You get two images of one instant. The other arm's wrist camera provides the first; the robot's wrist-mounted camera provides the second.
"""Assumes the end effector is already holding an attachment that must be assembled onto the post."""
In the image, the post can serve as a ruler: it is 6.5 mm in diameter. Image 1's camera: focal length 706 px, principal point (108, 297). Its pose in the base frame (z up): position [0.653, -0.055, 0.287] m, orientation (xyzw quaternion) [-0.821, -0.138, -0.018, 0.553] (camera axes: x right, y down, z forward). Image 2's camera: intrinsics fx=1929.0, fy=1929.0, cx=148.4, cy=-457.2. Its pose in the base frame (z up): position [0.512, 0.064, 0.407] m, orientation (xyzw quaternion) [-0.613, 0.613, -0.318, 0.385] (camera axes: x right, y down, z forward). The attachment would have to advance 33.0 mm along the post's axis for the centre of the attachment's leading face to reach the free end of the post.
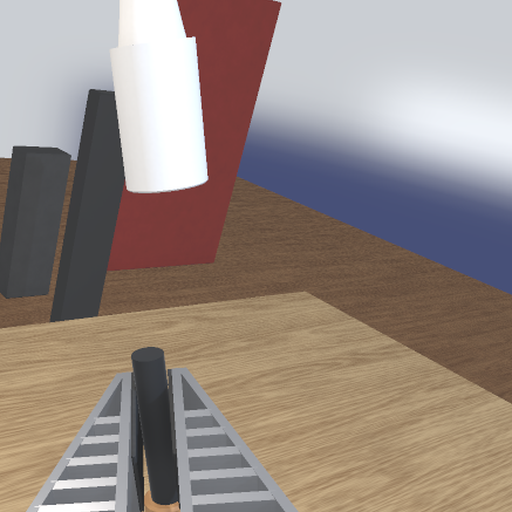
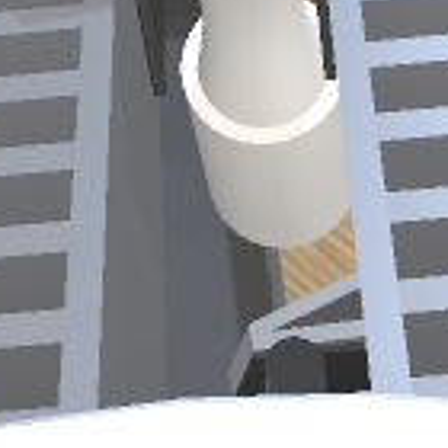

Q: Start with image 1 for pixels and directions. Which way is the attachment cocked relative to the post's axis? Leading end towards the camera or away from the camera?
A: Towards
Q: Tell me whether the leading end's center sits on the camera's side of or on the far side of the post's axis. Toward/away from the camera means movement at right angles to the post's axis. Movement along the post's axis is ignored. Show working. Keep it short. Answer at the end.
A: Image 1: leading end at (167, 185), post at (147, 354)
Image 2: leading end at (282, 174), post at (294, 367)
Let g be the gap along the axis, d the offset away from image 1's camera, and s the offset to the right in image 1
s ≈ 7.5 mm
In image 1 it looks 29.4 mm out along the axis: 0.9 g + 0.43 d - 0.01 s = 29.4
In image 2 it looks -0.6 mm across the axis (right is positive): -0.98 d - 0.18 s = -0.6
Solving: g = 33.1 mm, d = -0.8 mm
So: Camera's side
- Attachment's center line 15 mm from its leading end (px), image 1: (158, 98)
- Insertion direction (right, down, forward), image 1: [0.14, 0.93, 0.35]
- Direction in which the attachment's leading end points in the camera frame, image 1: [0.13, 0.95, 0.30]
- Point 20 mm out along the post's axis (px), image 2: (292, 301)
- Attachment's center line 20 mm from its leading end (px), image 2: (266, 84)
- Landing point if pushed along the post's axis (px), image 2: (287, 296)
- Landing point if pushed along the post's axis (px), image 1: (185, 351)
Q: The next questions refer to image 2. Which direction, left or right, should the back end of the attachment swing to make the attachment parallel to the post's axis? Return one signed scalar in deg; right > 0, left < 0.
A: 3
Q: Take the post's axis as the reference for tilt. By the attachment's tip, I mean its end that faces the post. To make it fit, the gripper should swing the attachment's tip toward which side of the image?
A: Left
